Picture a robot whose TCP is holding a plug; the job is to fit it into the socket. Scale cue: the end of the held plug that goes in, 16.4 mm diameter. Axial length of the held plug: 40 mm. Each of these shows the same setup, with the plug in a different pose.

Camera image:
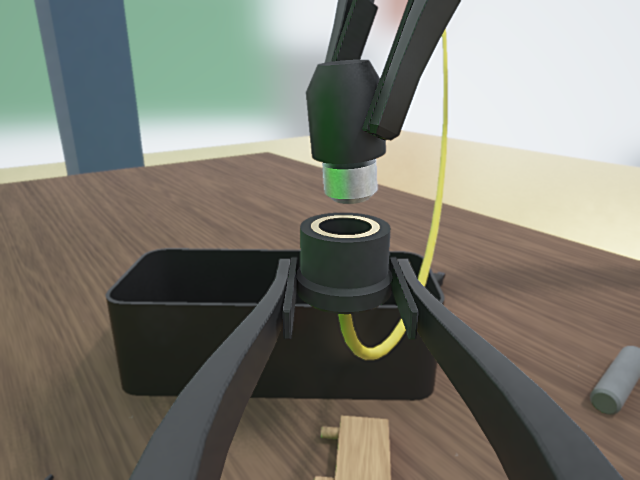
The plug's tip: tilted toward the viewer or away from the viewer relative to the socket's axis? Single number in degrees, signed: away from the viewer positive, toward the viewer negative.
+4

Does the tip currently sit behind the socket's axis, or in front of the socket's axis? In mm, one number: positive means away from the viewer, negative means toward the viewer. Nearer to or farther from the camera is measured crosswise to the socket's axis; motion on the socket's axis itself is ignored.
+0.3
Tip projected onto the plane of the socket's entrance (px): [350, 225]
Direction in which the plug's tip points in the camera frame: [0.08, 0.91, 0.42]

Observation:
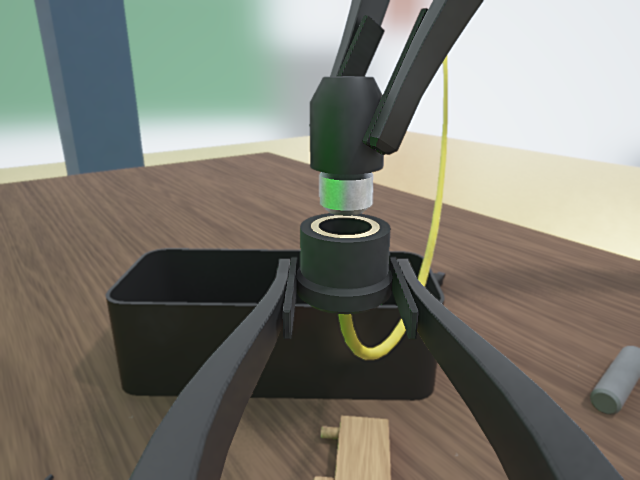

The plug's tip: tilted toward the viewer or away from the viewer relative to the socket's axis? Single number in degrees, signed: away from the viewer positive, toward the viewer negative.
0

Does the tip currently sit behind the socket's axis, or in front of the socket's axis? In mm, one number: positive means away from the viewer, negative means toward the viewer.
+0.1
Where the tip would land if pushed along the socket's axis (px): [345, 225]
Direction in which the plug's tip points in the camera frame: [0.00, 0.94, 0.35]

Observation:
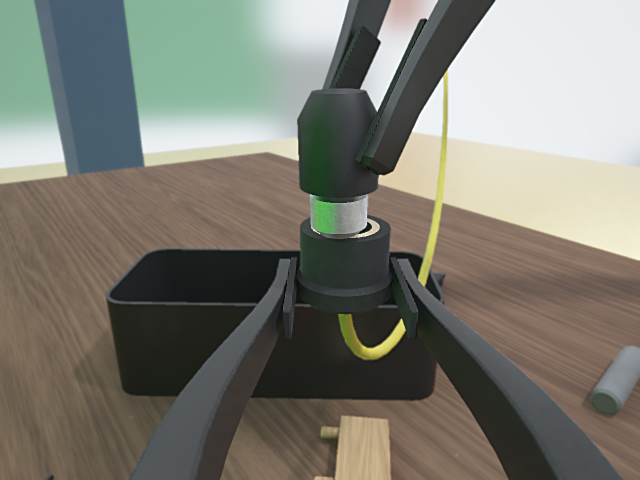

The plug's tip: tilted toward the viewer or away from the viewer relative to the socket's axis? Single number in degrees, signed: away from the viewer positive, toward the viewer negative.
+2

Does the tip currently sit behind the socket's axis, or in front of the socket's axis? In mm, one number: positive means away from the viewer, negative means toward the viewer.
-11.1
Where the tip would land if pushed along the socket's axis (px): [338, 238]
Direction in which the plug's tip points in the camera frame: [0.01, 0.92, 0.39]

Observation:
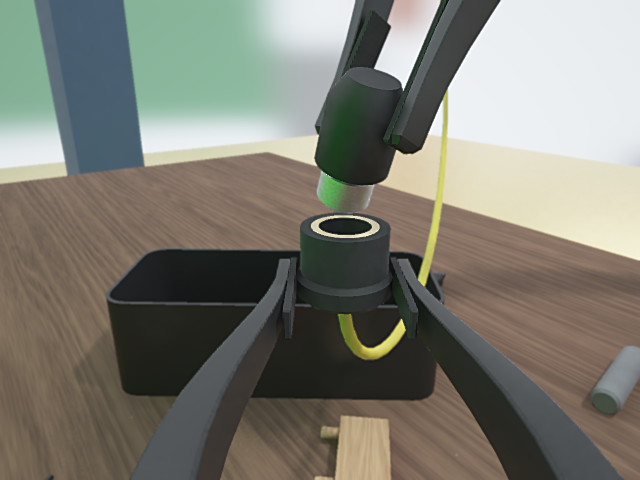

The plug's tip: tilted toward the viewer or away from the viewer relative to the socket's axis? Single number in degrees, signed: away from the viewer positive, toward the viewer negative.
+17

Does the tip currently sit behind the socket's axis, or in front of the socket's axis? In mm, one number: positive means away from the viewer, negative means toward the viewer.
-1.0
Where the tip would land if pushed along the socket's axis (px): [340, 227]
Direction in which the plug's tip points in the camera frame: [-0.19, 0.76, 0.62]

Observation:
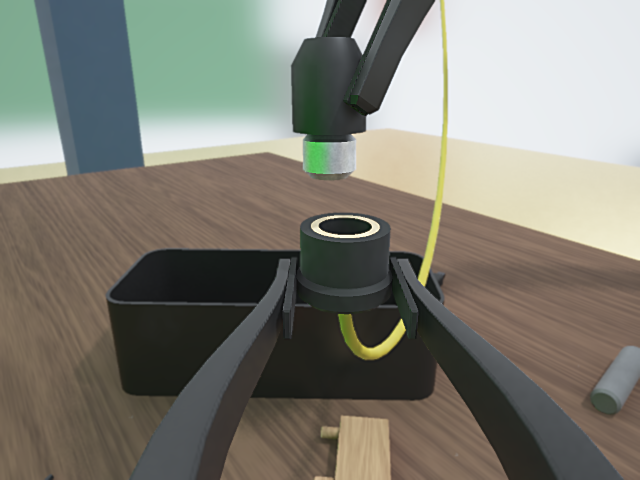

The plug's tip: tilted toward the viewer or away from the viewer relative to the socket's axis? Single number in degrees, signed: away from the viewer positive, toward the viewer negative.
-2

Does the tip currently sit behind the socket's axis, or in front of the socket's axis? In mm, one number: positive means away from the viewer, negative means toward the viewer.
+2.7
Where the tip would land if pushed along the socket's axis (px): [329, 223]
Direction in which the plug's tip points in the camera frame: [0.01, 0.95, 0.32]

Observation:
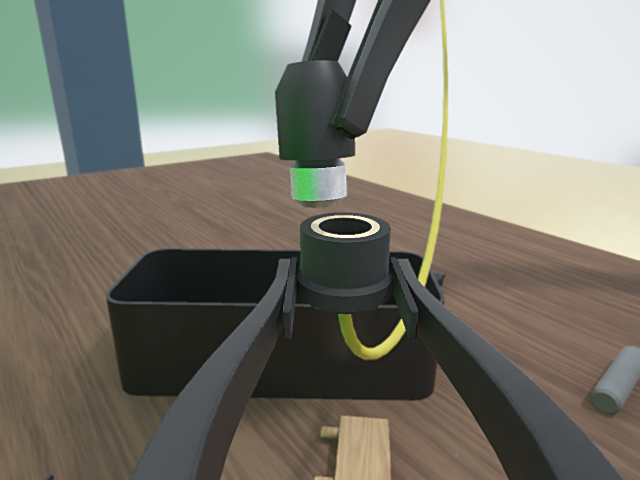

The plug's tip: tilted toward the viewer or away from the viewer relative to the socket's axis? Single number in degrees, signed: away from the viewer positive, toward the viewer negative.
-7

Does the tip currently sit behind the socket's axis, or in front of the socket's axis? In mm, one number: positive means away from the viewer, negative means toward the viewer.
-6.2
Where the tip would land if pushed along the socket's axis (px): [319, 232]
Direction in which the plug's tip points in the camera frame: [0.05, 0.97, 0.25]

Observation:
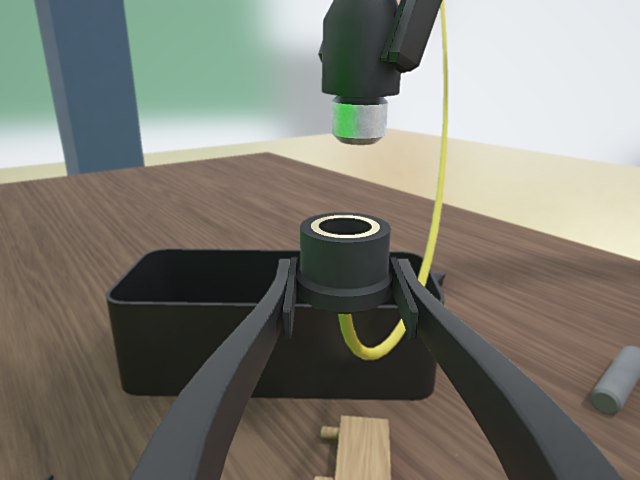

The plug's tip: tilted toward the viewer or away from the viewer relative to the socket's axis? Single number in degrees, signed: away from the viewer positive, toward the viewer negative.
+3

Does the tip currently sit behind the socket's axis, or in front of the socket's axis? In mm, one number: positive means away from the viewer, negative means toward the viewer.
+0.7
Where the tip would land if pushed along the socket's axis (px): [355, 225]
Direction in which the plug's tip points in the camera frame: [-0.02, 0.92, 0.40]

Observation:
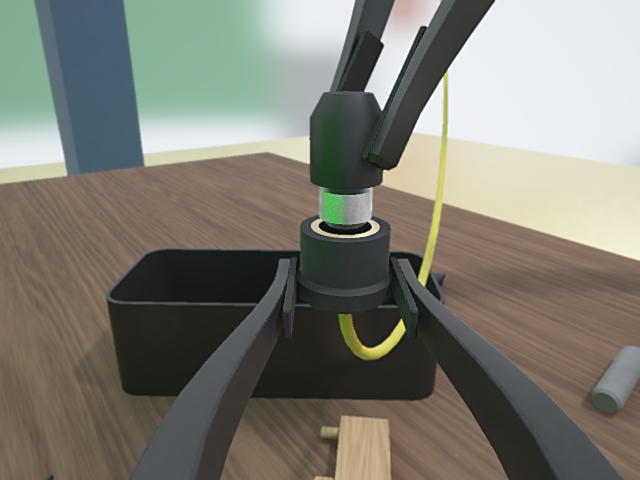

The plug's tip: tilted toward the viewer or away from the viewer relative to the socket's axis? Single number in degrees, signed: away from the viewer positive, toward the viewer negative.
0

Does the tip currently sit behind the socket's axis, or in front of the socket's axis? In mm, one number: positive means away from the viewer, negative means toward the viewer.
0.0
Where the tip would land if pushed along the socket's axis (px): [345, 226]
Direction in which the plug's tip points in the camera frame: [0.00, 0.93, 0.36]
